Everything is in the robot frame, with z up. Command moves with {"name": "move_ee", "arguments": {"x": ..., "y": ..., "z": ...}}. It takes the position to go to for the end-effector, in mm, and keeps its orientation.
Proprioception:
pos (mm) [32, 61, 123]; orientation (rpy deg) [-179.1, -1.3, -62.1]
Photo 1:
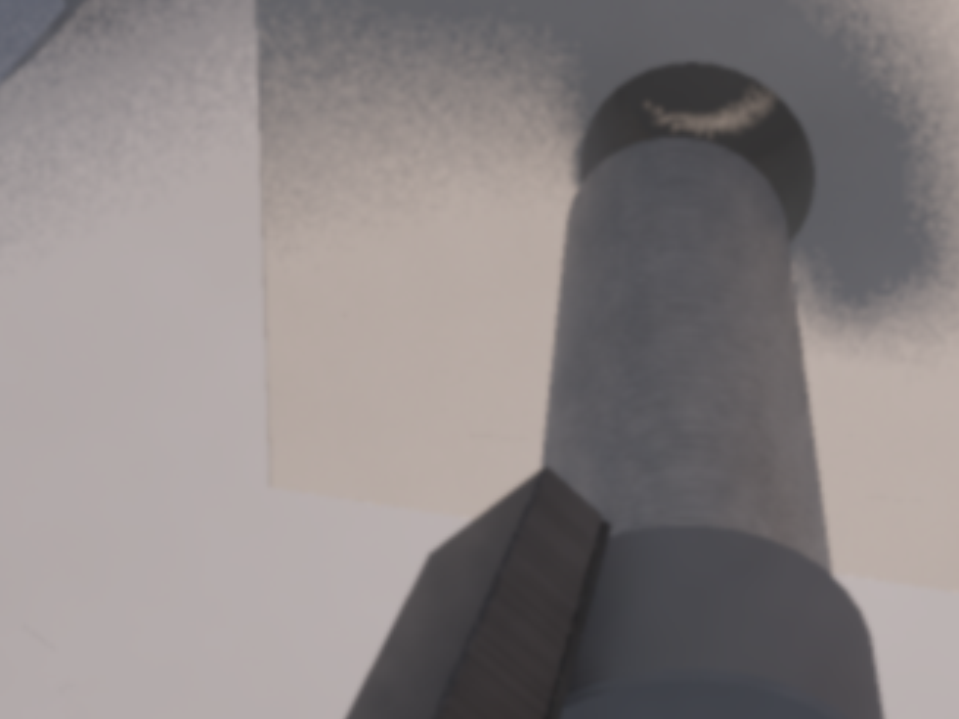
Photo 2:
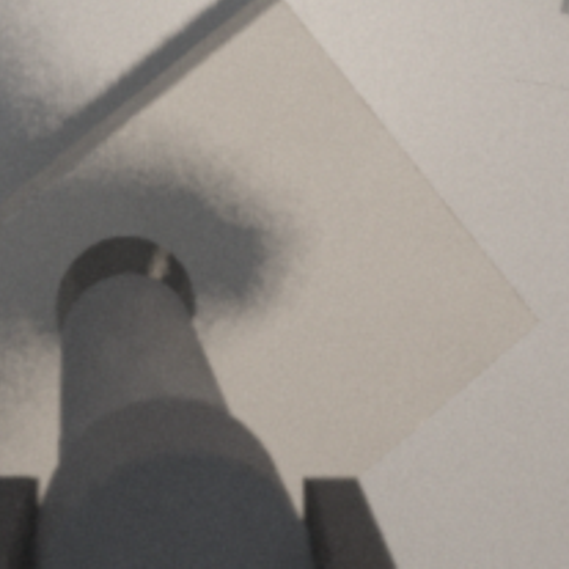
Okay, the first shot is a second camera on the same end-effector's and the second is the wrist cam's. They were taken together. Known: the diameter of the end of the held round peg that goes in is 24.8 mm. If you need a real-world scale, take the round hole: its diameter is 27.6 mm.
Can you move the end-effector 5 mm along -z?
{"name": "move_ee", "arguments": {"x": 32, "y": 61, "z": 118}}
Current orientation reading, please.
[-179.1, -1.3, -62.1]
